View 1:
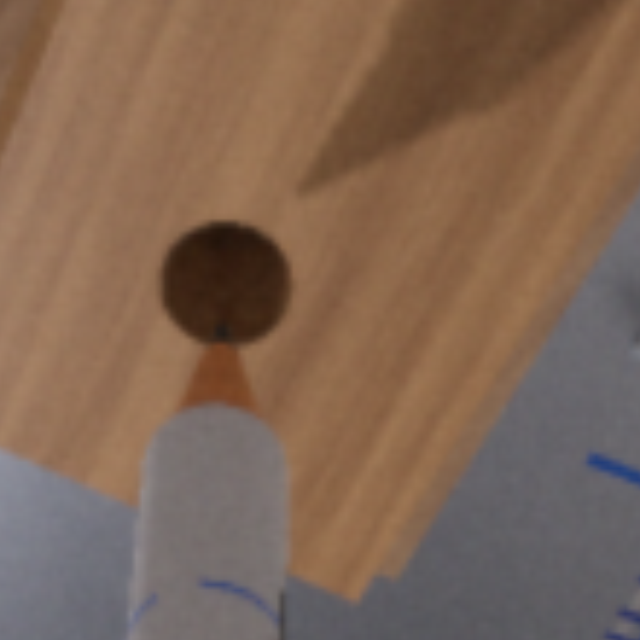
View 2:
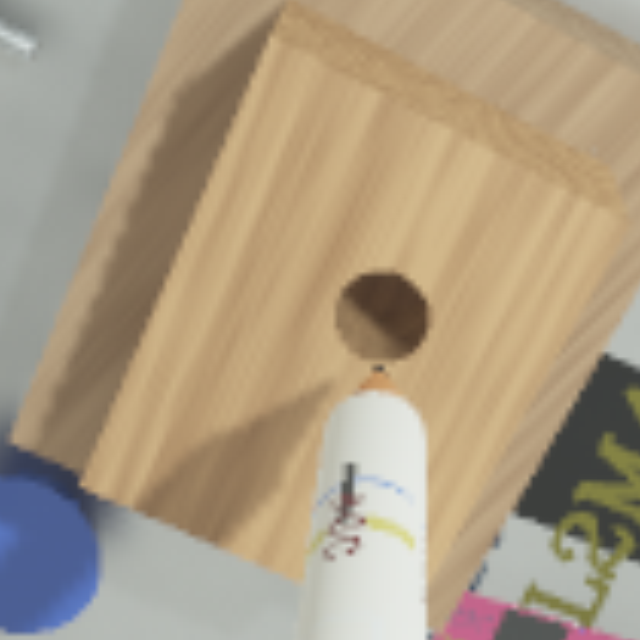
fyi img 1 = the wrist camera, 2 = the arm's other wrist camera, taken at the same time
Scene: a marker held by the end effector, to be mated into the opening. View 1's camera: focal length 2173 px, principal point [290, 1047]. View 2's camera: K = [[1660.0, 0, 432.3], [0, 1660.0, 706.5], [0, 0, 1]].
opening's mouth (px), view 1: [226, 285]
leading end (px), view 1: [222, 329]
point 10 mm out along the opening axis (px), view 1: [224, 324]
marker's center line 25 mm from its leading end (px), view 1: [217, 438]
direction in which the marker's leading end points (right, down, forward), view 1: [0.00, -0.72, 0.70]
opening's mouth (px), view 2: [382, 317]
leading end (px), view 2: [379, 369]
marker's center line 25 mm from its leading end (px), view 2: [375, 424]
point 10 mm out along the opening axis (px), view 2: [380, 336]
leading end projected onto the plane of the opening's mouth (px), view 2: [382, 335]
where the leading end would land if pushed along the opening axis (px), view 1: [225, 261]
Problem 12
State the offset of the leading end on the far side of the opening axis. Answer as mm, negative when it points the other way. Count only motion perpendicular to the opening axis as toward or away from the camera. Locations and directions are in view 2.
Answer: 3
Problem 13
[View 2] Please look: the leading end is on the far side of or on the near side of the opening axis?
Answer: far side
